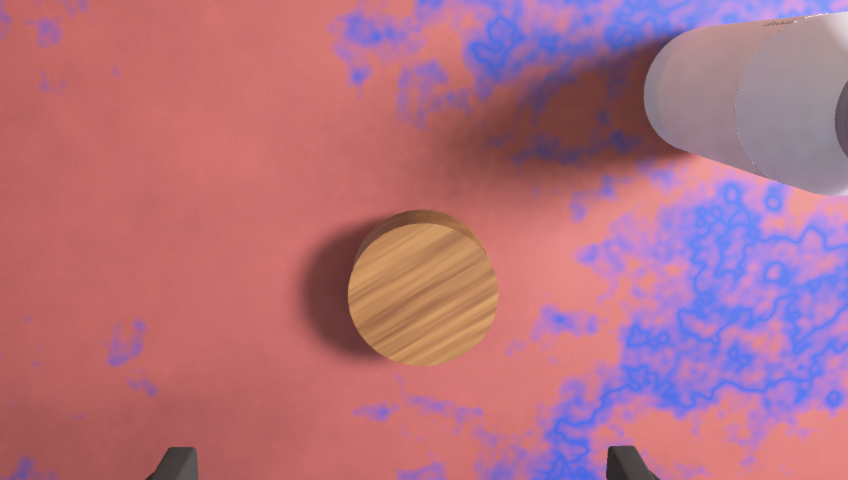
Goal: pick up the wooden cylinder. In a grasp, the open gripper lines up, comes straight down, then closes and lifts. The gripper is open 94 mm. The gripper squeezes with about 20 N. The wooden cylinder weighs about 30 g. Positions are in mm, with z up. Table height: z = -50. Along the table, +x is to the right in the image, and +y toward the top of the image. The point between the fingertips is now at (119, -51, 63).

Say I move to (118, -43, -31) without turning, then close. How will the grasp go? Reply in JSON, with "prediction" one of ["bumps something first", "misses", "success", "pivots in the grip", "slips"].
{"prediction": "success"}
